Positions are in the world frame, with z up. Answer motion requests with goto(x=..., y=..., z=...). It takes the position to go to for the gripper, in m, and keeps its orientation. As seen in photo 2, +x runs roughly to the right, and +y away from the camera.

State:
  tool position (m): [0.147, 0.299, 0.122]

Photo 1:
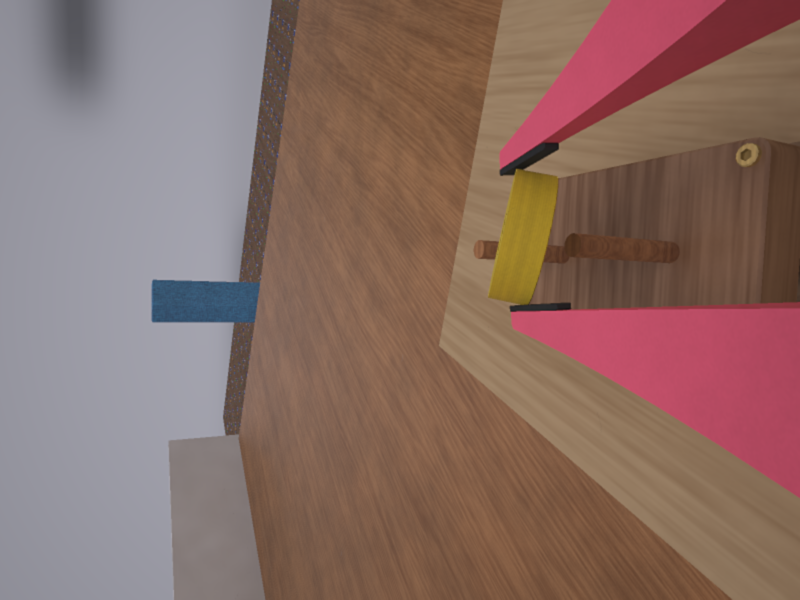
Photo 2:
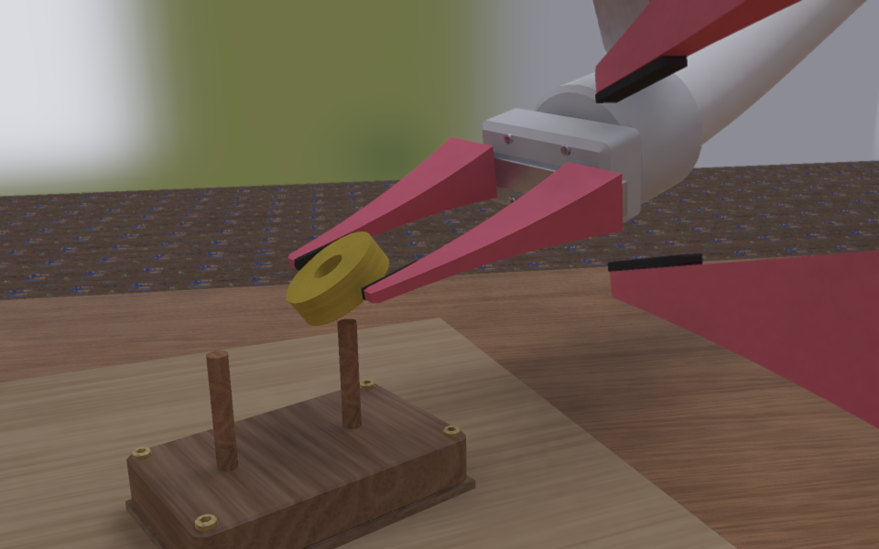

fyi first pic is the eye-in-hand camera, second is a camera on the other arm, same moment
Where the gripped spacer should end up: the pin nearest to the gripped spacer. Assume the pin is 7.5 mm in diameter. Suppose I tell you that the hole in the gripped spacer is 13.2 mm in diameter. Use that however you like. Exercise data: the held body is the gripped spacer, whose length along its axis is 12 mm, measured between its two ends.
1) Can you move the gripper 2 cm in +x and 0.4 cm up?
goto(x=0.167, y=0.299, z=0.126)
